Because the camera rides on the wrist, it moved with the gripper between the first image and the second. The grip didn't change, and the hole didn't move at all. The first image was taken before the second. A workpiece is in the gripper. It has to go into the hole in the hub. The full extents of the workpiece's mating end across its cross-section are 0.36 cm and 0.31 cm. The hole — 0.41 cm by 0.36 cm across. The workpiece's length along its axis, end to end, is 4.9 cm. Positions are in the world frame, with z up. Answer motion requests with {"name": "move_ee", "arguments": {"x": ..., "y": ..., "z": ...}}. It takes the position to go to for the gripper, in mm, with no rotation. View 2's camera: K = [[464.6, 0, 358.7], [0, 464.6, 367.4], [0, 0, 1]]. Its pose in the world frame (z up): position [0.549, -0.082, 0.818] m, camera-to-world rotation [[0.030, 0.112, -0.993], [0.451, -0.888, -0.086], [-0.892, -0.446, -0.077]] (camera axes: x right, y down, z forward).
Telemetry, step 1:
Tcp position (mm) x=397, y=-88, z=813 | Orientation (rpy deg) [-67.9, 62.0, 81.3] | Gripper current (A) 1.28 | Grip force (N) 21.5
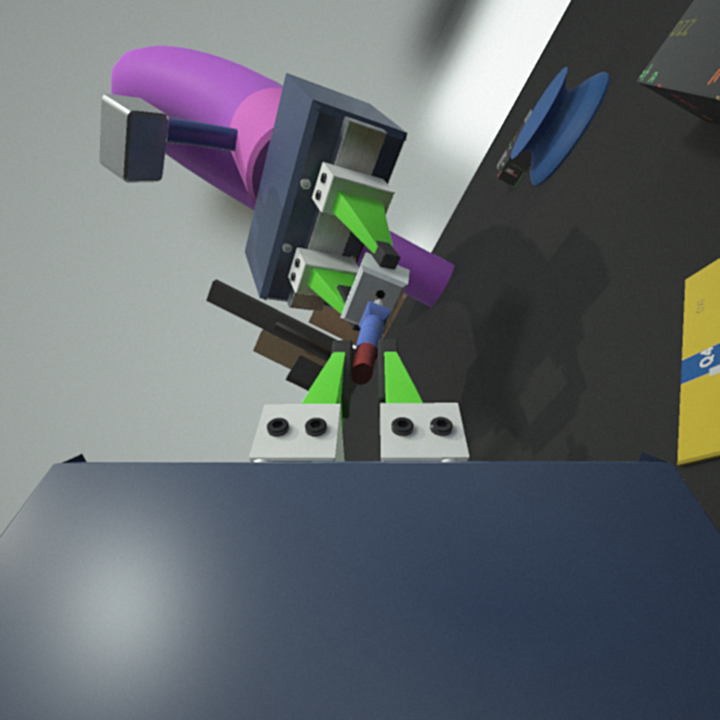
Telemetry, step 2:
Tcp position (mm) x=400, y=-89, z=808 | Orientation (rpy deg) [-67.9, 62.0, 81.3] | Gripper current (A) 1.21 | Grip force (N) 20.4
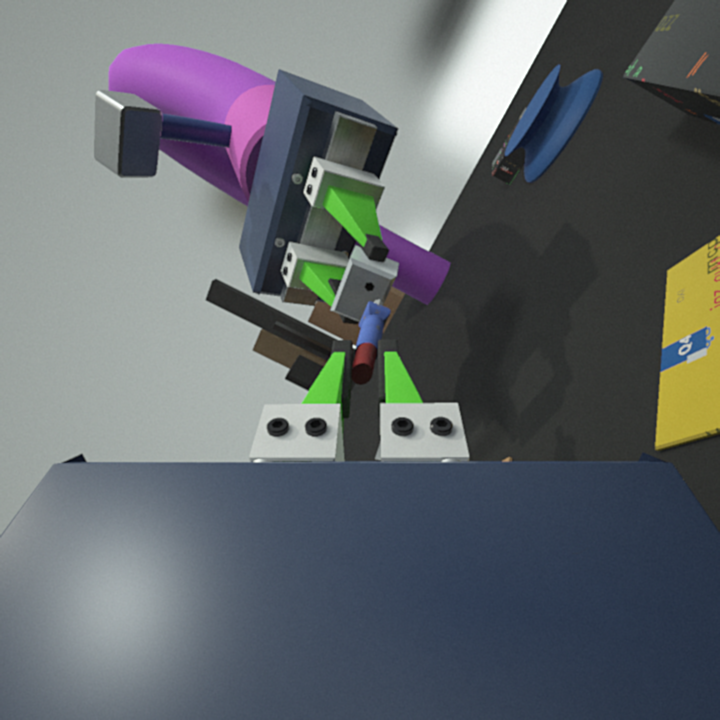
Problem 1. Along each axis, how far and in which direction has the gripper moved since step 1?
x=3, y=-1, z=-5
